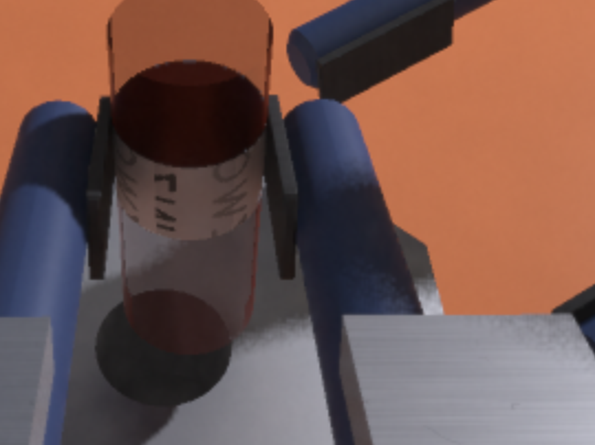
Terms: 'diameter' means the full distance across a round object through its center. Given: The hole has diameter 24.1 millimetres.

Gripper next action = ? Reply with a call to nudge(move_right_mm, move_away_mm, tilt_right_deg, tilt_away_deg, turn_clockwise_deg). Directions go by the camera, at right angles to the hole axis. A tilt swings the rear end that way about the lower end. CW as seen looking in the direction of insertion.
nudge(-4.2, -3.6, 1, 0, 0)

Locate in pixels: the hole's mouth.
[163, 345]

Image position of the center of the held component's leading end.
[188, 302]

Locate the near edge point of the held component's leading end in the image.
[187, 352]

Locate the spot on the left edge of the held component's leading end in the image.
[130, 301]

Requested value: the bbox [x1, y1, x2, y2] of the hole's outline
[95, 289, 231, 406]

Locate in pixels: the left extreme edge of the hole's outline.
[95, 343]

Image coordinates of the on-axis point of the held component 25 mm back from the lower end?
[189, 207]

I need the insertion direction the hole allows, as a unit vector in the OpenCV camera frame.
[-0.01, 0.74, 0.67]

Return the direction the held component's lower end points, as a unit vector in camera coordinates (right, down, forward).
[0.01, 0.74, 0.67]

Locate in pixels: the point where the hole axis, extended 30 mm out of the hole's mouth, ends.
[164, 236]

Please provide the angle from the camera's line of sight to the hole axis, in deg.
33.9

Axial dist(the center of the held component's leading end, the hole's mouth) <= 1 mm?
no

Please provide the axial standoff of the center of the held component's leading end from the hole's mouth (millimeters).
8.0

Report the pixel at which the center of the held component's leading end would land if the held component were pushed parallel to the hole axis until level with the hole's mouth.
[187, 328]

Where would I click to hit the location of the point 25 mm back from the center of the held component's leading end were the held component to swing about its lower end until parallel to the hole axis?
[192, 207]
